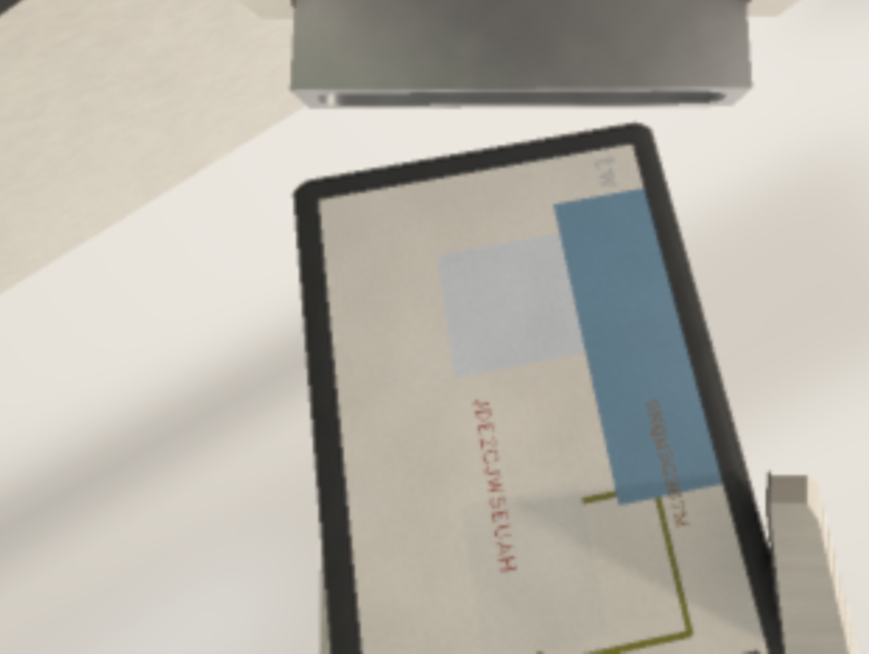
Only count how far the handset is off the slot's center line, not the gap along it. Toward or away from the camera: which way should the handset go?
Toward the camera
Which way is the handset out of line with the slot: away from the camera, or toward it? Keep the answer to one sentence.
It is out of line away from the camera.
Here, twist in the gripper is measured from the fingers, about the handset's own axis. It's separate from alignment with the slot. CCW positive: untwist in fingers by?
+16.0°
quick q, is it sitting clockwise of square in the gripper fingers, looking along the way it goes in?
yes
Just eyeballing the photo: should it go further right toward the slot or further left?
It should go further right.
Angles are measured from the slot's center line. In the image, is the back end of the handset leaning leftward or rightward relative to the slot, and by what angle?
Rightward, 10.2°
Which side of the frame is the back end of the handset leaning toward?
Right
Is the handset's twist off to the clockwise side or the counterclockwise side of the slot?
clockwise
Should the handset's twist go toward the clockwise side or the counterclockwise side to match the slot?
counterclockwise
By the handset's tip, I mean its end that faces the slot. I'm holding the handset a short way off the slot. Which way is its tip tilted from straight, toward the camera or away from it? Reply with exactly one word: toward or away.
away
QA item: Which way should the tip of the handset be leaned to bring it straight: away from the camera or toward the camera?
The tip should be leaned 16.0° toward the camera.
